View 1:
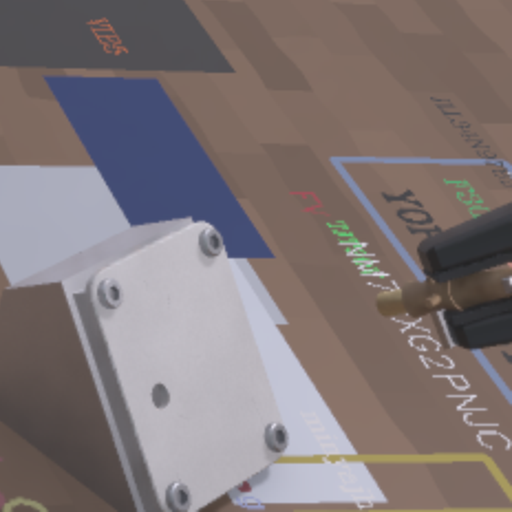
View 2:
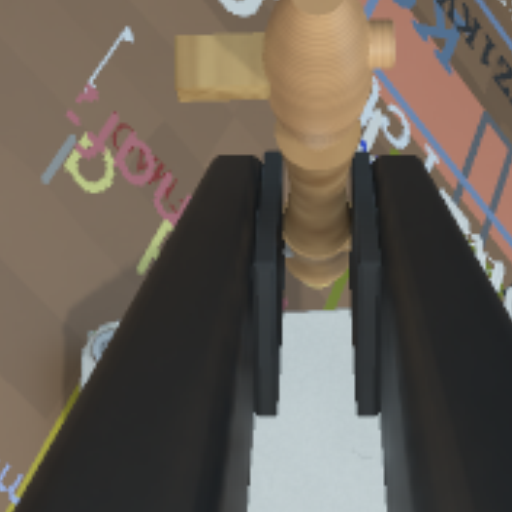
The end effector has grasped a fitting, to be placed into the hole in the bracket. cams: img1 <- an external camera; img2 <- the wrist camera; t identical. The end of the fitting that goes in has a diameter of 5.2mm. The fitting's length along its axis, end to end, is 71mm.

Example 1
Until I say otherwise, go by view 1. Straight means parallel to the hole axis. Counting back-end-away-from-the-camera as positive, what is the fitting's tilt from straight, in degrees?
3 degrees
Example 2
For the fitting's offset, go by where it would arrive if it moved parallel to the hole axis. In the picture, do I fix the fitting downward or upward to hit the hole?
Fix it downward in the picture.
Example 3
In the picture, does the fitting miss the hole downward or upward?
It misses upward in the picture.
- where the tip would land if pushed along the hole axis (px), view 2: (335, 393)
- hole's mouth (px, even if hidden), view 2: (244, 380)
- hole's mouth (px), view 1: (160, 396)
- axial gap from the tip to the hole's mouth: 66.5 mm
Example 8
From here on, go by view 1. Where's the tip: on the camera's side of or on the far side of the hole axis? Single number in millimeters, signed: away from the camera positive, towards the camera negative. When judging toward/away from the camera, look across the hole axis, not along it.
-1.3
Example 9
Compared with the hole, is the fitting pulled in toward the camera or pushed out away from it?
Pulled in
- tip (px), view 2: (317, 266)
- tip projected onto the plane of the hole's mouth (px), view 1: (147, 330)
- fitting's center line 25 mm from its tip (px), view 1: (486, 286)
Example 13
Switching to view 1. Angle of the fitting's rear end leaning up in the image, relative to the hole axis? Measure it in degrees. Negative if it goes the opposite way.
+3
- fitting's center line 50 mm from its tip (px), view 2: (317, 110)
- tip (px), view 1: (383, 304)
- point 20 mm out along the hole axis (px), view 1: (227, 391)
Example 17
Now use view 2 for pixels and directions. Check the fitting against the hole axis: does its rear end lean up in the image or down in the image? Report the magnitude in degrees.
down, 4°
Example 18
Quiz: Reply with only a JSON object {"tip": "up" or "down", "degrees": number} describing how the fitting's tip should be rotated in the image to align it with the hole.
{"tip": "down", "degrees": 4}
